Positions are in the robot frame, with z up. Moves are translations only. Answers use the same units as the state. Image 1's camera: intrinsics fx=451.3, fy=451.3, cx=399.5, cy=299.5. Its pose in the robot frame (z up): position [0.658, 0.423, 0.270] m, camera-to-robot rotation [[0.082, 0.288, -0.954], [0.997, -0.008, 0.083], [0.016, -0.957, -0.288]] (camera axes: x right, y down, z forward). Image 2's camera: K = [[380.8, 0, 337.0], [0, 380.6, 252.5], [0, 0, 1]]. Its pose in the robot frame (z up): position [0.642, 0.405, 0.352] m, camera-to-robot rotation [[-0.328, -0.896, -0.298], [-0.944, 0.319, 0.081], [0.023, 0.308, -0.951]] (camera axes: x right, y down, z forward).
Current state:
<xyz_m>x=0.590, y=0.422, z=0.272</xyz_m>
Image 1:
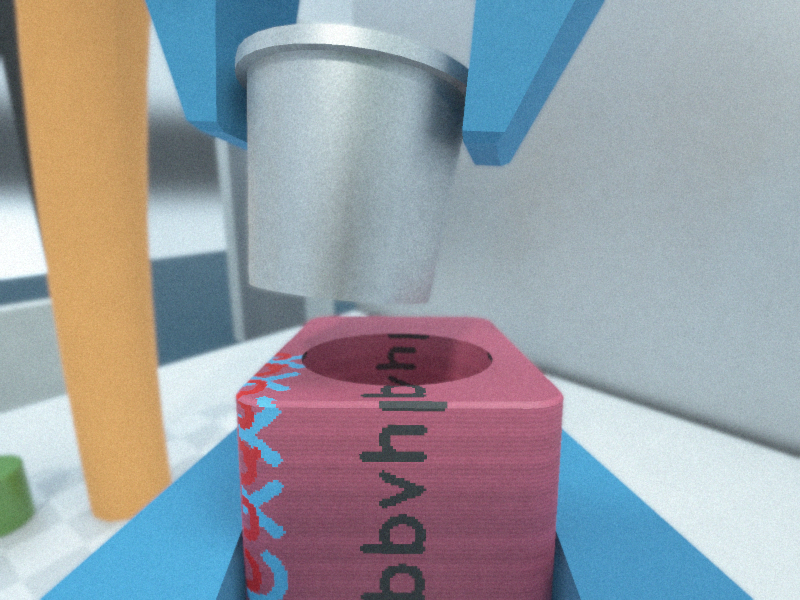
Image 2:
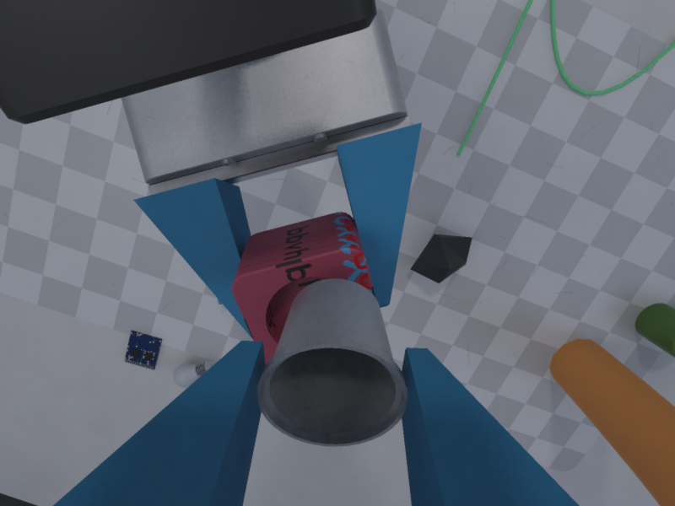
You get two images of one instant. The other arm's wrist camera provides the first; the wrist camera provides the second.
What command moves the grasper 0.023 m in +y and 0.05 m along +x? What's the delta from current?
x=0.050, y=0.023, z=0.000
